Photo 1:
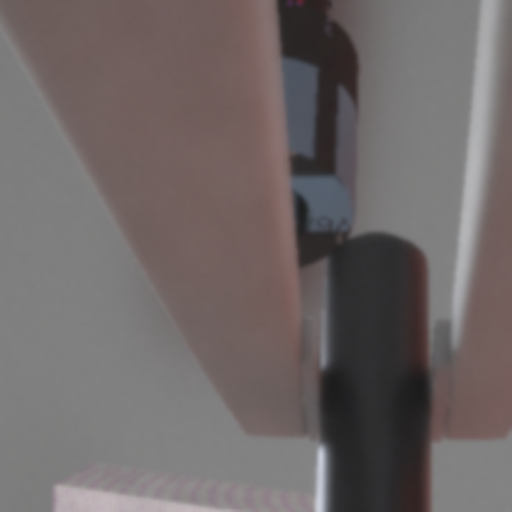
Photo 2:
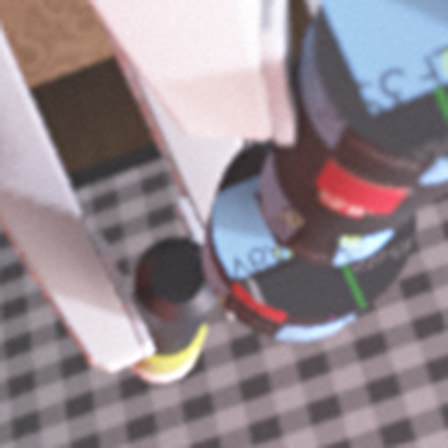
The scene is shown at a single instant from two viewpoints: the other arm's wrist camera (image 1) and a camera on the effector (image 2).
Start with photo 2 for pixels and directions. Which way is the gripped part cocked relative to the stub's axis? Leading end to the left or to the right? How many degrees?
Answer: Right, 0.2°

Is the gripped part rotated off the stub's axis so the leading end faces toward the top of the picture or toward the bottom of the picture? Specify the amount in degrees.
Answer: Down, 0.2°

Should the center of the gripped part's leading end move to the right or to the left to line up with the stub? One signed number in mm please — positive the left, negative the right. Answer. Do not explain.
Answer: 12.8

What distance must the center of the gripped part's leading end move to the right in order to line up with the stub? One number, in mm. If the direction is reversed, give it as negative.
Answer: -12.8

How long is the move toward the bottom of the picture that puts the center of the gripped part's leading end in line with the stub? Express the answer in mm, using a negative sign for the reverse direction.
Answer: 2.4

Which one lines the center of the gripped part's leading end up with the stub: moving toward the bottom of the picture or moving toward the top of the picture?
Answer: Down
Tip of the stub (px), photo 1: (377, 252)
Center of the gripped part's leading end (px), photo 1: (259, 214)
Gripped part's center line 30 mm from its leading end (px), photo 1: (274, 36)
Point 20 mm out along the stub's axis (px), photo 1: (378, 117)
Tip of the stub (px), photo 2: (177, 277)
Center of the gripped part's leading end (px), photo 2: (293, 249)
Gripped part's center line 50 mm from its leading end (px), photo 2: (344, 172)
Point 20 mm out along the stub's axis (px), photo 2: (183, 255)
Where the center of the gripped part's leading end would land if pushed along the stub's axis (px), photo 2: (286, 258)
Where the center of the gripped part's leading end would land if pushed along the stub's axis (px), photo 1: (254, 270)

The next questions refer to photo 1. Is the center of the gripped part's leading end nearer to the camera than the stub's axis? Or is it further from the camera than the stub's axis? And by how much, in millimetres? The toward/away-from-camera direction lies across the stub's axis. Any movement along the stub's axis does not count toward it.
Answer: Further, 3.9 mm

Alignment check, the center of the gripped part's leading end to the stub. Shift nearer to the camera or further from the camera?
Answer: Nearer

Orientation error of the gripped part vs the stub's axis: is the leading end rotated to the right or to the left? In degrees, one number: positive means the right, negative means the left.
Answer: -0.1

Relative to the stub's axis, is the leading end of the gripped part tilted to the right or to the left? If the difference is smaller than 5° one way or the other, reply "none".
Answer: none
